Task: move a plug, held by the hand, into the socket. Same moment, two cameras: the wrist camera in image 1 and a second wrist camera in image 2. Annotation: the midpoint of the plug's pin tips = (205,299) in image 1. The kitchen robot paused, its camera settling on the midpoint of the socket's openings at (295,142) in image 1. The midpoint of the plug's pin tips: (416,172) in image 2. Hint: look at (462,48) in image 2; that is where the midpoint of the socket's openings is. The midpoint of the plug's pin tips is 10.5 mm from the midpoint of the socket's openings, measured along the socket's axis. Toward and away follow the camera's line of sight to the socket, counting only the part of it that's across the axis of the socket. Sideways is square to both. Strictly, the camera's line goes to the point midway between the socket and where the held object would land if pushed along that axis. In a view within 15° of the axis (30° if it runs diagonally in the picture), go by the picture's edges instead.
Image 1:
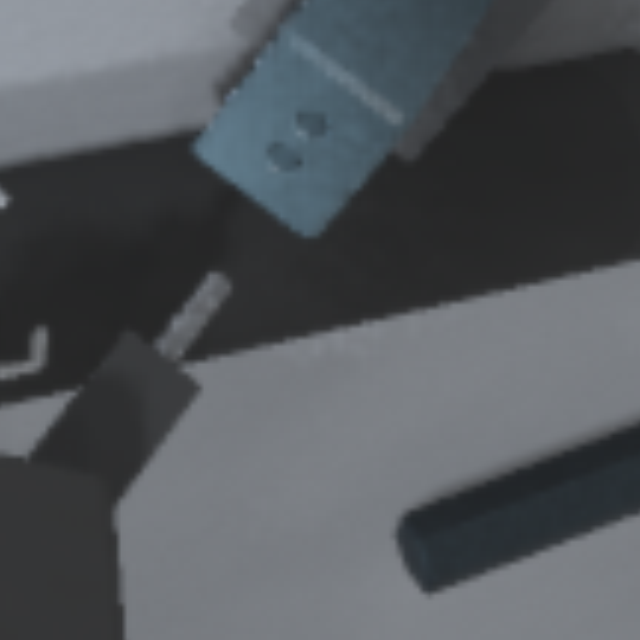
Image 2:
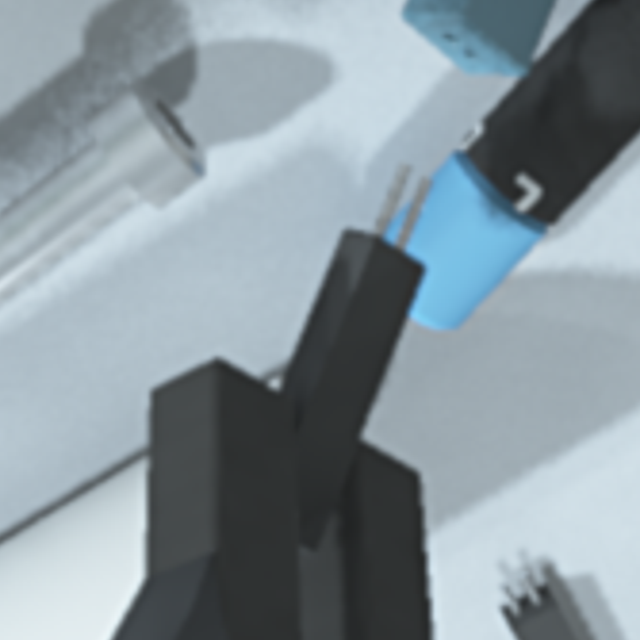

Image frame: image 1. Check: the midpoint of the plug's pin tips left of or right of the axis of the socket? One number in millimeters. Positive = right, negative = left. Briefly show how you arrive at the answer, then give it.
Tip at (205,299), socket at (295,142)
Gap along the axis ≈ 10.5 mm
Pushed straight in, it lands at (308,150)
Its miss has a component of 14.9 px right
Scale that way ≈ 24.04 px/mm
Offset = 14.9 / 24.04 = 0.6 mm
=> 0.6
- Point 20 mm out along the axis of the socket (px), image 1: (88,440)
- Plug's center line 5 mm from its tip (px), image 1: (147,377)
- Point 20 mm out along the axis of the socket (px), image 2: (362,288)
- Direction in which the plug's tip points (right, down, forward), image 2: [0.38, -0.90, 0.22]
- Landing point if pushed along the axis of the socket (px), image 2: (467,48)

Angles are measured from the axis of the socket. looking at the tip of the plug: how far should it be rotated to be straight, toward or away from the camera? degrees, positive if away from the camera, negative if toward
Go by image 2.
+3°

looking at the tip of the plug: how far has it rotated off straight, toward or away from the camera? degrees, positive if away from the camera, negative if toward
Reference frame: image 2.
-3°
